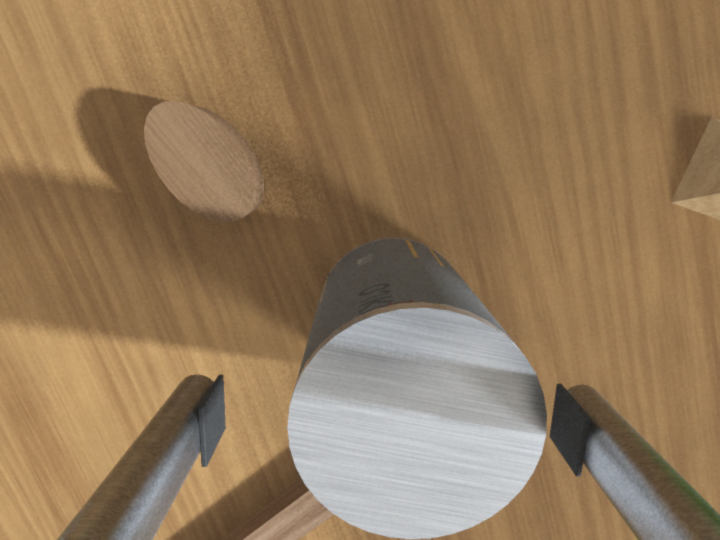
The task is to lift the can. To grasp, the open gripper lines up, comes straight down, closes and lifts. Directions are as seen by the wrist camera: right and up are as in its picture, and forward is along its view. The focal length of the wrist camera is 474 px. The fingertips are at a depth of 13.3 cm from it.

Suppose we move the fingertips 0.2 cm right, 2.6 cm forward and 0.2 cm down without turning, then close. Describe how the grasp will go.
It's held firmly, and lifts cleanly.

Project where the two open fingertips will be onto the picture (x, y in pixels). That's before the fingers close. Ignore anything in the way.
[254, 385] and [528, 392]

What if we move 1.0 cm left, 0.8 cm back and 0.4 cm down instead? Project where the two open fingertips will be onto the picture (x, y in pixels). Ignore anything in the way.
[178, 425] and [527, 434]

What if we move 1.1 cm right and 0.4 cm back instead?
[259, 405] and [597, 414]

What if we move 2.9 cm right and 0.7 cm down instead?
[329, 425] and [656, 434]

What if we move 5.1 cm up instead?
[224, 219] and [552, 229]

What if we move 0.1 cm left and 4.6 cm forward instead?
[256, 367] and [499, 374]

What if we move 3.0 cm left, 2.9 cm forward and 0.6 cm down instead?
[160, 394] and [428, 401]

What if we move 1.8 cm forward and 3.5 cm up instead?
[240, 275] and [530, 283]

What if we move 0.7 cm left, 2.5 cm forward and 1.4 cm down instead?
[226, 422] and [502, 429]
